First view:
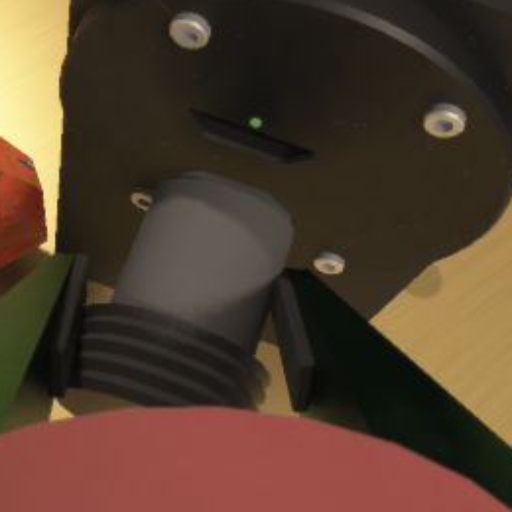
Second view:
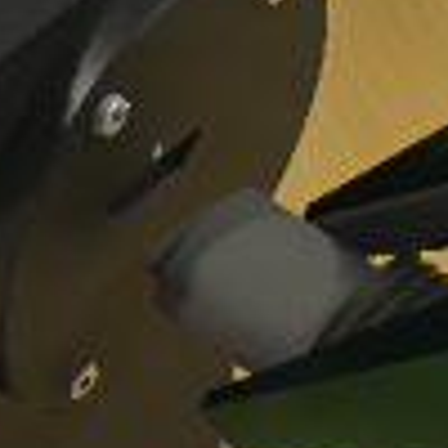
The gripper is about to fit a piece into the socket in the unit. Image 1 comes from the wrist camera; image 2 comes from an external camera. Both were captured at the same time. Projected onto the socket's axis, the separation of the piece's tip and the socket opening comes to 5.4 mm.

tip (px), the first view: [234, 185]
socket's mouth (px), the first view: [247, 140]
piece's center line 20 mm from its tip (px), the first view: [202, 272]
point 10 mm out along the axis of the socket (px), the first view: [233, 182]
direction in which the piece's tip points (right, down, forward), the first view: [0.33, -0.85, 0.42]
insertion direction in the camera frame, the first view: [0.29, -0.84, 0.45]
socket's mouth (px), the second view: [152, 180]
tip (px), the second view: [176, 230]
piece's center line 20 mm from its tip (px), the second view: [272, 293]
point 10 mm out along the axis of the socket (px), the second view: [201, 209]
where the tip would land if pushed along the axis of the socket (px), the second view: [150, 215]
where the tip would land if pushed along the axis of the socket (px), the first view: [241, 163]

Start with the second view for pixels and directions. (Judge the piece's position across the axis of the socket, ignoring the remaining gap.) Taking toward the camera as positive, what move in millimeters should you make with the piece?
6.8 mm

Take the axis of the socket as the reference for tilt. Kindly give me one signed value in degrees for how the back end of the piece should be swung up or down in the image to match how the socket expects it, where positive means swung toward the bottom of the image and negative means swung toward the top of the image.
-3°

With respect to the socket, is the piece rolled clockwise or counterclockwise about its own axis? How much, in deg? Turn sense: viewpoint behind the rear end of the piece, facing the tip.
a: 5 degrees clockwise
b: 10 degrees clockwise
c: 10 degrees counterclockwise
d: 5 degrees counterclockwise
d

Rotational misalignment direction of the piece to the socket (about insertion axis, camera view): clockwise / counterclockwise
counterclockwise
